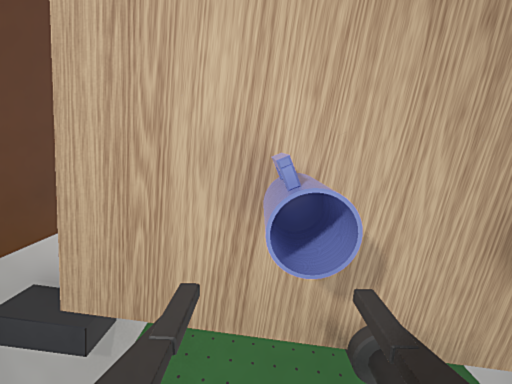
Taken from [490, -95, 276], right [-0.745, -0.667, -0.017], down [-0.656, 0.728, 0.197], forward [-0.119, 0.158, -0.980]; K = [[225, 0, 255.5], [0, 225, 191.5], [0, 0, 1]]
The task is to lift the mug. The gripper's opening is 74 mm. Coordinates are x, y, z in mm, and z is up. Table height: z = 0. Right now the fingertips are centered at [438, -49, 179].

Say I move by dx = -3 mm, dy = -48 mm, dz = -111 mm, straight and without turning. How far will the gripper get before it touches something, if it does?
About 82 mm
